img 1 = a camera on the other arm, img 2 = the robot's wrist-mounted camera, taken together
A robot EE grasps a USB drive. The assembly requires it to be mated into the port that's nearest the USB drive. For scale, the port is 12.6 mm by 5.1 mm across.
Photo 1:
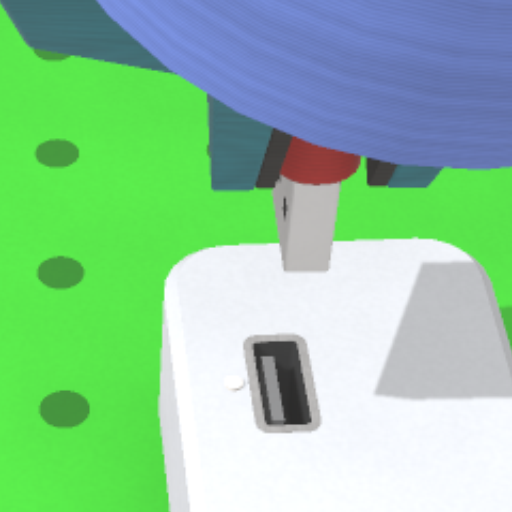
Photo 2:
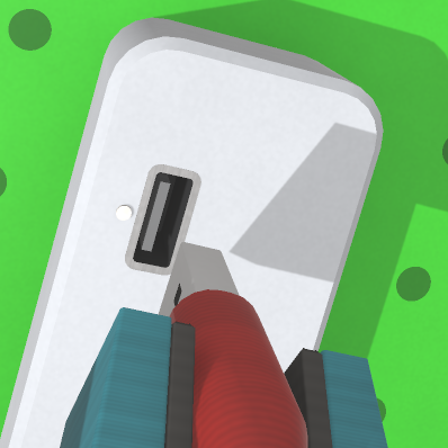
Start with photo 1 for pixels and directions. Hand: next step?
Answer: It's lined up and straight, so push it straight in.
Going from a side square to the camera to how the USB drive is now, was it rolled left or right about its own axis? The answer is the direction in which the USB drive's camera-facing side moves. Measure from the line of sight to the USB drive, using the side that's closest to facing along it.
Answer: Right
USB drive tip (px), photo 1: (299, 232)
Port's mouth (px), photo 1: (281, 382)
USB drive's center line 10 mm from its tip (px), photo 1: (308, 155)
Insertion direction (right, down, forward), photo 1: [-0.02, 0.66, 0.75]
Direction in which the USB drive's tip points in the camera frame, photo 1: [-0.02, 0.66, 0.75]
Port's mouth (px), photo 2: (163, 220)
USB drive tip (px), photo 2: (184, 298)
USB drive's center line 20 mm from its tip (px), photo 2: (215, 416)
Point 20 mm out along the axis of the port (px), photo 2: (181, 289)
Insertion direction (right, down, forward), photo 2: [-0.17, -0.14, 0.98]
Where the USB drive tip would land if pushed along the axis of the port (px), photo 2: (163, 219)
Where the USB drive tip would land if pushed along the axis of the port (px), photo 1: (281, 381)
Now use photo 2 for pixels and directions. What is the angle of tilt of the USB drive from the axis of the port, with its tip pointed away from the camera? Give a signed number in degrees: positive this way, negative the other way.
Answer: 0
